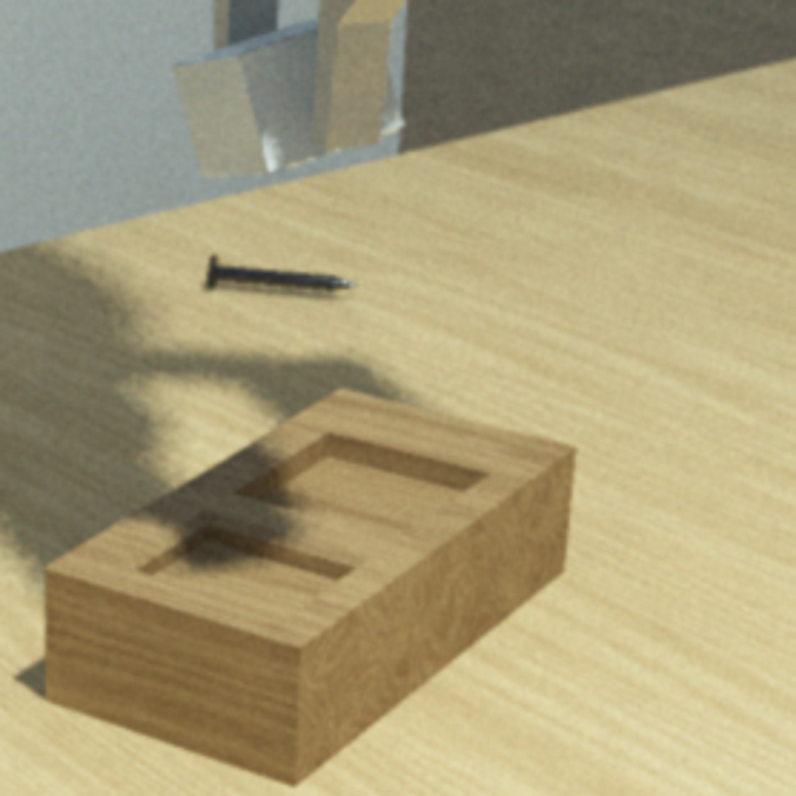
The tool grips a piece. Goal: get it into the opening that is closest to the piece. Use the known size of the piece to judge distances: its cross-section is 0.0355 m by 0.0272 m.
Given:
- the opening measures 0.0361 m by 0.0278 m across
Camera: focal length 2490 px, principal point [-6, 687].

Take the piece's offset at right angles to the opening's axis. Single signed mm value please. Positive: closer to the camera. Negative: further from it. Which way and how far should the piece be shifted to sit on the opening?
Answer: 6.1
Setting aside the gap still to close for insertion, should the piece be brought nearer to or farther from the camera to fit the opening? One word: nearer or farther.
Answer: nearer
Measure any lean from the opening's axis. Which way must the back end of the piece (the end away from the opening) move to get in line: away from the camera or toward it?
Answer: Toward it
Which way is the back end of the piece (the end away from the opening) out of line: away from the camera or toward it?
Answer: Away from the camera
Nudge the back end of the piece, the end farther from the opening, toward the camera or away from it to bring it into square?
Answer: Toward the camera
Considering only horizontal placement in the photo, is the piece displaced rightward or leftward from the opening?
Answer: It's displaced rightward.
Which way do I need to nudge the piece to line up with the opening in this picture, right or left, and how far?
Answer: Left, 8.3 mm
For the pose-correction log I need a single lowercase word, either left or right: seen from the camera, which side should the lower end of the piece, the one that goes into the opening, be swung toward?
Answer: left
